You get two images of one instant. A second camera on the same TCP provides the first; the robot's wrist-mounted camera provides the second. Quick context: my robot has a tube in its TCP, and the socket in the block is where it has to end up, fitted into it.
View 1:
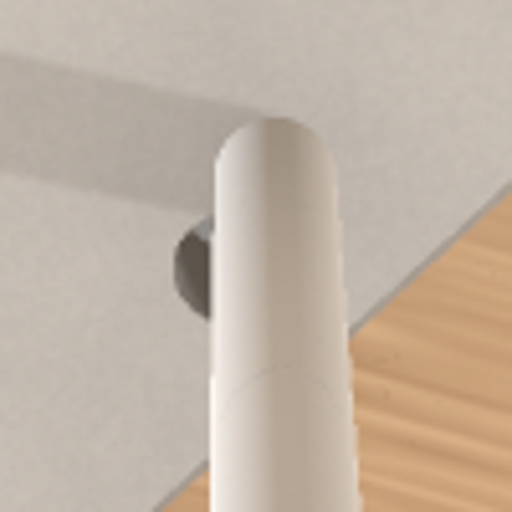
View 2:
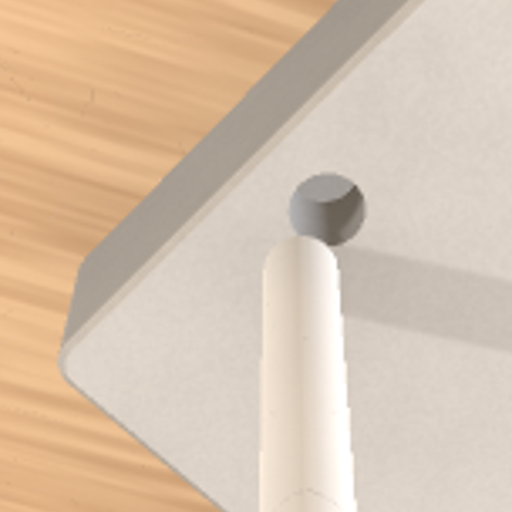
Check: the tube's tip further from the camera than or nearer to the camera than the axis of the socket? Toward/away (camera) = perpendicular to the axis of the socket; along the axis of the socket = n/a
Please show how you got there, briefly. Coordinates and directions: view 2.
View 2: tip at (300, 271), socket at (327, 210)
View 1: tip at (275, 175), socket at (233, 269)
Let g be the gap along the axis, d the offset away from view 2's camera, and s the offset to the right in view 2
s ≈ -3.6 mm
In view 2 it looks 7.0 mm out along the axis: 0.36 g + 0.93 d + 0.02 s = 7.0
In view 1 it looks -7.1 mm out along the axis: 0.39 g - 0.92 d + 0.07 s = -7.1
Solving: g = 0.2 mm, d = 7.5 mm
=> further
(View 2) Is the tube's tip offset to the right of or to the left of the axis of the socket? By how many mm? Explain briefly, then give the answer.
Tip at (300, 271), socket at (327, 210)
Gap along the axis ≈ 0.2 mm
Pushed straight in, it lands at (300, 270)
Its miss has a component of 29.8 px to the left
Scale that way ≈ 8.21 px/mm
Offset = 29.8 / 8.21 = 3.6 mm
=> left, 3.6 mm
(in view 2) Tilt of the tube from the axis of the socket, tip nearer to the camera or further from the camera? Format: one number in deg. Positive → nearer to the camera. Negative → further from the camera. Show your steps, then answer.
If it were straight, the tube would be seen about 23° from end-on
It's seen about 22° from end-on
Its tail end leans 23 - 22 = 1° nearer to the camera, so its tip points further from the camera
=> -1
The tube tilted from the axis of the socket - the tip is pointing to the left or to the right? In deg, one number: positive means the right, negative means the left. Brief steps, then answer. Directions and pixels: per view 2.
Tip at (300, 271)
50 mm back along its center line: (305, 463)
If it were straight, that would be at (307, 466)
The difference has a component of 1.5 px to the left
At about 10.03 px/mm, that's 1.5 / 10.03 = 0.1 mm
Its tail end leans asin(0.1 / 50) = 0° that way
=> 0
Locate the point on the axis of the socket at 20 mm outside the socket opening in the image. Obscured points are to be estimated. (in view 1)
(232, 380)
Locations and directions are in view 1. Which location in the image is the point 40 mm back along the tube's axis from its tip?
(281, 410)
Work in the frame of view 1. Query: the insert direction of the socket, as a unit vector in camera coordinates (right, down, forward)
[0.03, -0.52, 0.86]
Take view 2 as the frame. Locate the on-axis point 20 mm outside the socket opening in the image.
(331, 275)
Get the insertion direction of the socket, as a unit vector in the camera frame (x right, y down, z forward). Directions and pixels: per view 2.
[0.02, -0.53, 0.85]
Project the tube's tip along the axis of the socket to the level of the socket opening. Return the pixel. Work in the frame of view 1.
(275, 174)
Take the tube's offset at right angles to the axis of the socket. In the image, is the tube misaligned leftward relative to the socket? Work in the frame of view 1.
No
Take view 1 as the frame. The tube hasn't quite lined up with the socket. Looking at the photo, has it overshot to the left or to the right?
It has overshot to the right.
